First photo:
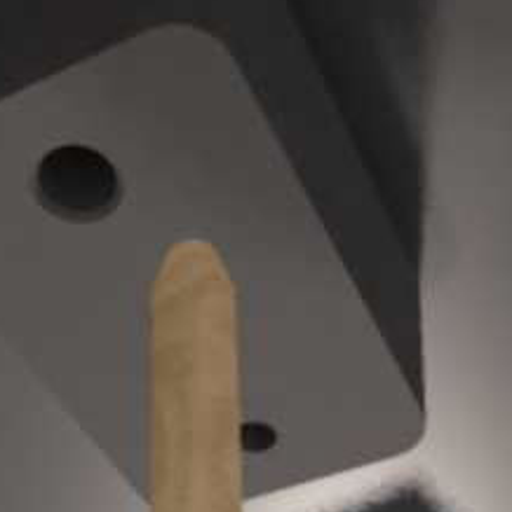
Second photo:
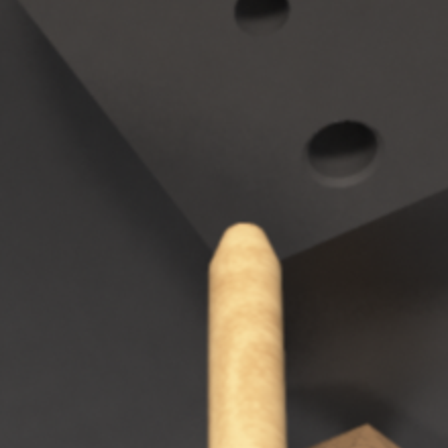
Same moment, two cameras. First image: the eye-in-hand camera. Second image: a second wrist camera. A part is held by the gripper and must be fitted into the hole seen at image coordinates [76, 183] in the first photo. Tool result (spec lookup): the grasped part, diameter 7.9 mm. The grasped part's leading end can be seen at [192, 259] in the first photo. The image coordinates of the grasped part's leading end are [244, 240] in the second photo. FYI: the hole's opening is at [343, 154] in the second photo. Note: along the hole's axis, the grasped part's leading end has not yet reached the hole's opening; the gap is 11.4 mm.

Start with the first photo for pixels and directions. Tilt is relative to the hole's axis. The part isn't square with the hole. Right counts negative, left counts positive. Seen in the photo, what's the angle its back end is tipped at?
-3°

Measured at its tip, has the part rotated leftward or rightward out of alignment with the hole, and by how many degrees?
Leftward, 3°

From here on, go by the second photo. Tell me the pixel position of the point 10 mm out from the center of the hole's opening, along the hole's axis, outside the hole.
[352, 219]

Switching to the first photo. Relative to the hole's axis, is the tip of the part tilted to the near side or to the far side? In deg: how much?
Near side, 1°

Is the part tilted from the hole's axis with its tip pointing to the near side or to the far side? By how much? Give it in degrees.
Near side, 1°

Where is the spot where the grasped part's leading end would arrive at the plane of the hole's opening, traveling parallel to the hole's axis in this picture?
[198, 179]

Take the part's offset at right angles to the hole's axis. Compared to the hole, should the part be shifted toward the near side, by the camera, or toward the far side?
Toward the far side, 2.5 mm.

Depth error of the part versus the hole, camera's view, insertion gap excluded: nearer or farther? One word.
nearer

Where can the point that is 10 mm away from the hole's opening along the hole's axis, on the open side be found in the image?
[67, 254]

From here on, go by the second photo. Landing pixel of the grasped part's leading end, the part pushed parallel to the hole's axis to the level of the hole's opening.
[237, 167]
